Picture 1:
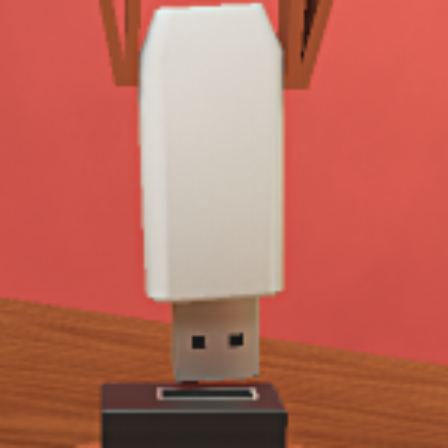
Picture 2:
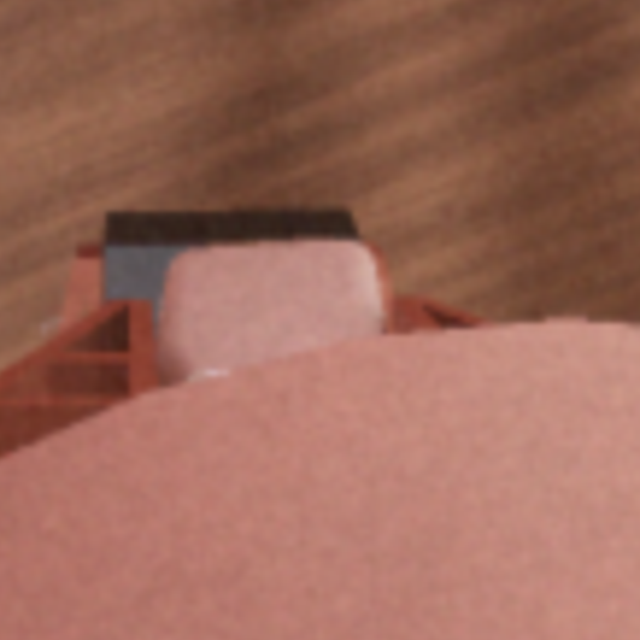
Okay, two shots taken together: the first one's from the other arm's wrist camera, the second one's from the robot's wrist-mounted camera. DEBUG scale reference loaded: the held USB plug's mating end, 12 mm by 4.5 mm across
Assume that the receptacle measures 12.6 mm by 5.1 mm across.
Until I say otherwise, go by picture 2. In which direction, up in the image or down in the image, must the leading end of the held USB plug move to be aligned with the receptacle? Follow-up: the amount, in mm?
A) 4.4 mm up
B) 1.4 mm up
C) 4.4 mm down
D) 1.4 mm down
C
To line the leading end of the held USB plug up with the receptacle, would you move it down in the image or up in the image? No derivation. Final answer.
down
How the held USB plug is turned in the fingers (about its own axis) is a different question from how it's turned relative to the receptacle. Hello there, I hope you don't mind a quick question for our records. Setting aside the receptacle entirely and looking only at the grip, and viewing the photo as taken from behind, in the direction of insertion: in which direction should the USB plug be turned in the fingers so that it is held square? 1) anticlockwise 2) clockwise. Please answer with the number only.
2
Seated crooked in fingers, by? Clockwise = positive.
-4°
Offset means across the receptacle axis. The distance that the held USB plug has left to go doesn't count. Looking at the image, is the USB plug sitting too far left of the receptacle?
No
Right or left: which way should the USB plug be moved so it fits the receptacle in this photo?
left
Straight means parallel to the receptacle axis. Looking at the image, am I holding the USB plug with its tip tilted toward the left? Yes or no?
No
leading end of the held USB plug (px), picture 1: (215, 376)
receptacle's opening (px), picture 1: (206, 393)
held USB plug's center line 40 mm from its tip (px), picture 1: (209, 83)
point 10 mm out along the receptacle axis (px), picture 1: (208, 323)
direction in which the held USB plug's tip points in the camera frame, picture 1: [0.05, 0.94, 0.35]
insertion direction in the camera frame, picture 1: [0.00, 0.94, 0.35]
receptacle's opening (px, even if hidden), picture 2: (254, 304)
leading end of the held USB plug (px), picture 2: (272, 263)
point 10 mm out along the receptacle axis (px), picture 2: (258, 329)
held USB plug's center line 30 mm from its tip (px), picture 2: (271, 343)
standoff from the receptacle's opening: 1.3 mm
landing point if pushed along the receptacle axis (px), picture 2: (271, 260)
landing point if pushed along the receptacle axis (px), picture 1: (215, 385)
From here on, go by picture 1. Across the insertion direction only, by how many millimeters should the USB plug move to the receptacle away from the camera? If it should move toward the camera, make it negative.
-4.5 mm
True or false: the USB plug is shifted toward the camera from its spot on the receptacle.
False
